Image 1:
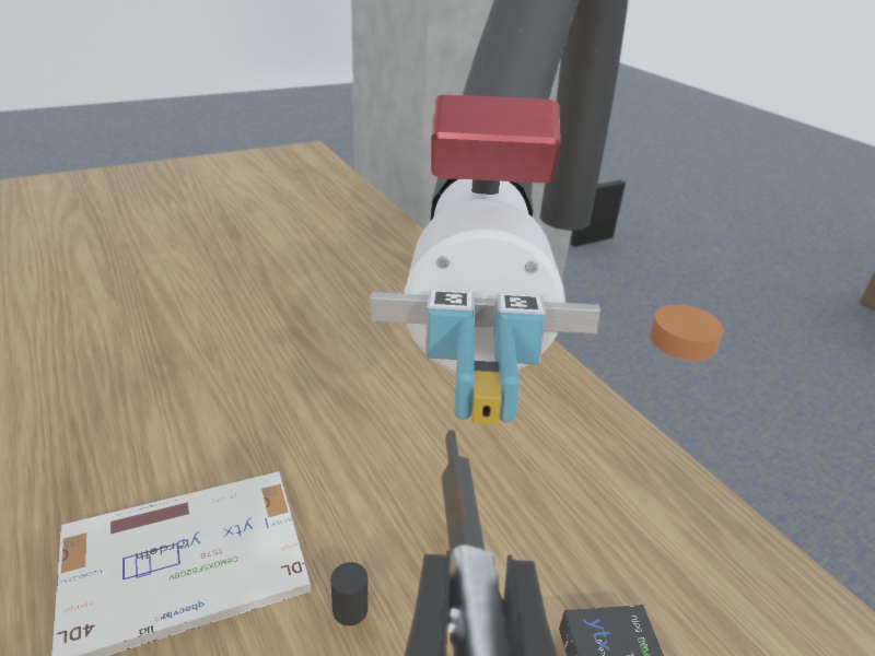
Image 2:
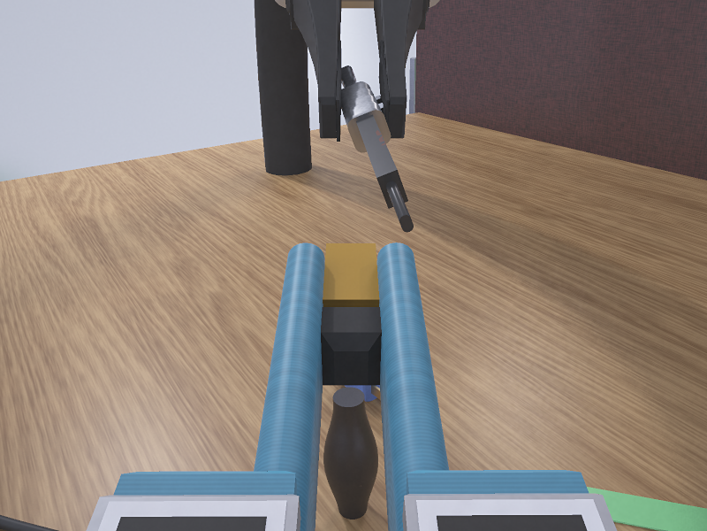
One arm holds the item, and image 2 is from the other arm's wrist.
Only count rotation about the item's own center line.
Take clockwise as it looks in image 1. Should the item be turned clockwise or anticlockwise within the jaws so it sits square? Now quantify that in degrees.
Anticlockwise, 20 degrees
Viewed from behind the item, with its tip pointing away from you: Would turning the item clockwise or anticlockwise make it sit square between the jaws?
Anticlockwise
